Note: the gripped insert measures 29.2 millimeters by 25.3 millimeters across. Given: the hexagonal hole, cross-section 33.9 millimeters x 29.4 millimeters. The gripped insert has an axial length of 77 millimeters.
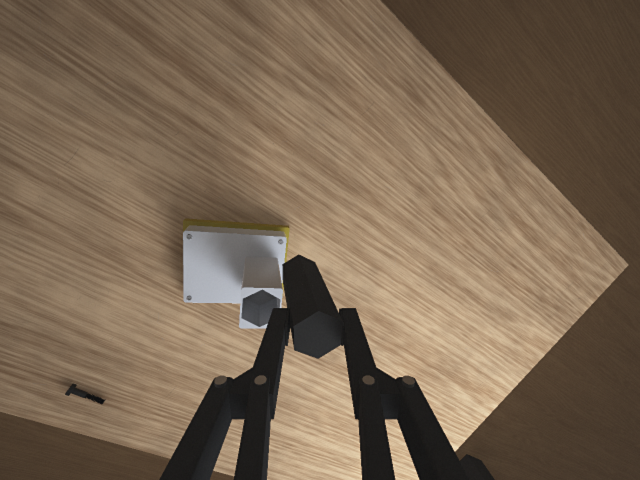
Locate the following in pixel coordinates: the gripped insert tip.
(298, 271)

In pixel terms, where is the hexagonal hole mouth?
(260, 308)

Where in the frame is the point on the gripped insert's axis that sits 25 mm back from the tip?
(303, 287)

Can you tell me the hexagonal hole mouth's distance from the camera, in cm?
23.7 cm

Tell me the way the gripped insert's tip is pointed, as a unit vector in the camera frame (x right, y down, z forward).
[-0.18, -0.30, 0.94]

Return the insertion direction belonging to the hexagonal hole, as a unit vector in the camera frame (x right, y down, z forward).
[-0.18, -0.30, 0.94]

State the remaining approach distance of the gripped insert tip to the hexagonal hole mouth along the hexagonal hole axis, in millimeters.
1.7 mm

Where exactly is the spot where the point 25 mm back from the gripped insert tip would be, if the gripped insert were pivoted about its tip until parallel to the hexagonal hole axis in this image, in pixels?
(303, 287)

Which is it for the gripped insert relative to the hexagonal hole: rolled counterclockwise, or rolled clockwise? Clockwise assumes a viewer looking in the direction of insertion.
Counterclockwise

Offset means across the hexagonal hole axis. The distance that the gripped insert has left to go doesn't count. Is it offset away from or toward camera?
Toward

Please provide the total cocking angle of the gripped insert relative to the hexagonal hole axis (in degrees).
0
